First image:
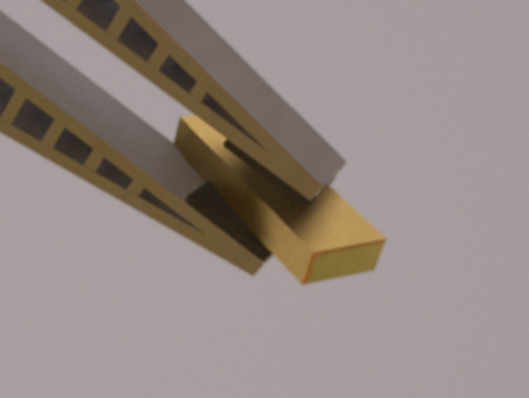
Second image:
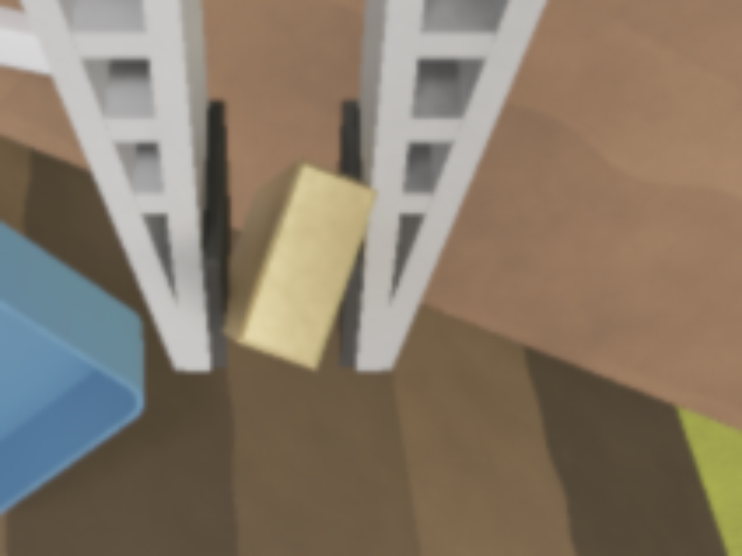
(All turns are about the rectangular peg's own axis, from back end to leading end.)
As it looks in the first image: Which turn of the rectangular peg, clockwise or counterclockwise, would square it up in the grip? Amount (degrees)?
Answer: clockwise, 19°
